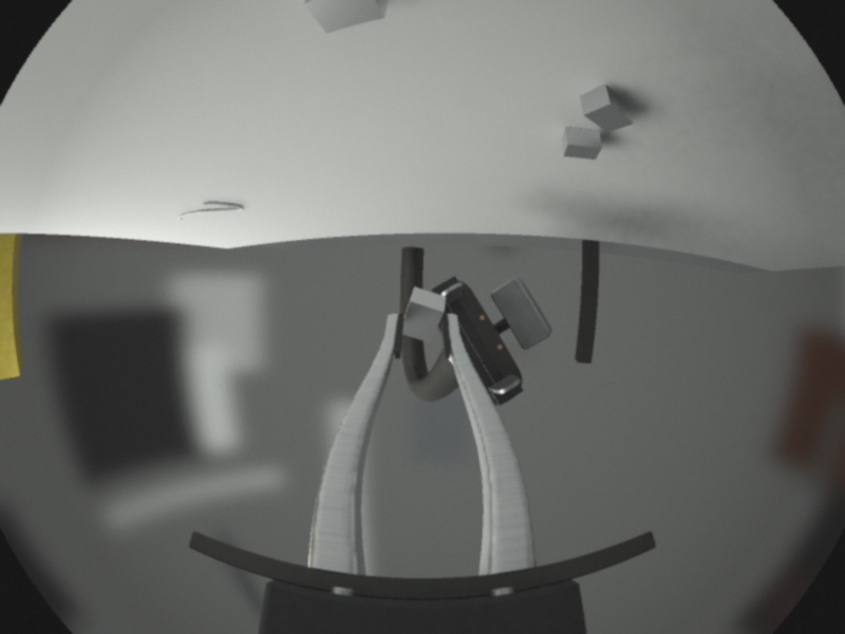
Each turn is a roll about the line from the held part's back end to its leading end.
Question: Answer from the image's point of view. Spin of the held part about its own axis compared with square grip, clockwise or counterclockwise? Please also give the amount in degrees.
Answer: 17° clockwise
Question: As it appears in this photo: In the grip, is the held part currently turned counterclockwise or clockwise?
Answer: clockwise
